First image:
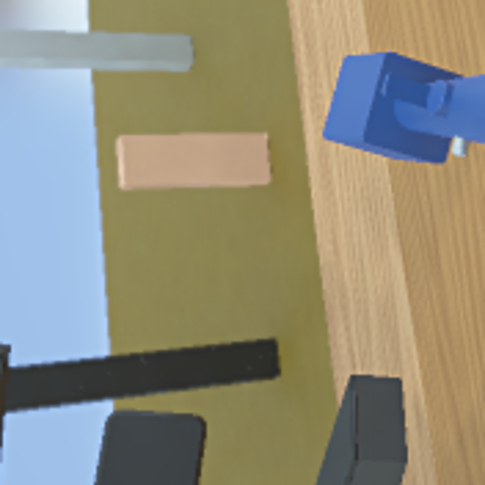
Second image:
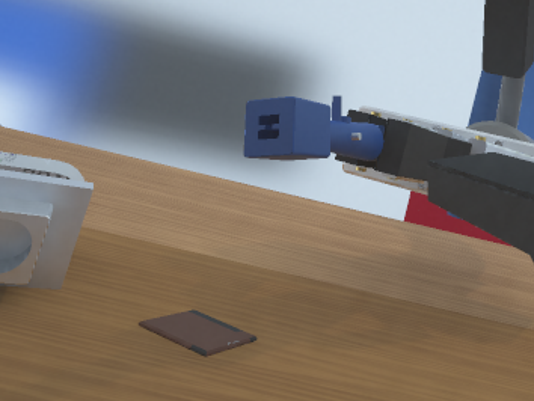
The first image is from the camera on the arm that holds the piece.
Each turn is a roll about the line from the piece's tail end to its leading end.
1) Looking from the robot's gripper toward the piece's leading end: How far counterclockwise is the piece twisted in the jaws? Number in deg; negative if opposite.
-16

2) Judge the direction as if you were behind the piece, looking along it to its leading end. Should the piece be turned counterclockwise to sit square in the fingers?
Yes
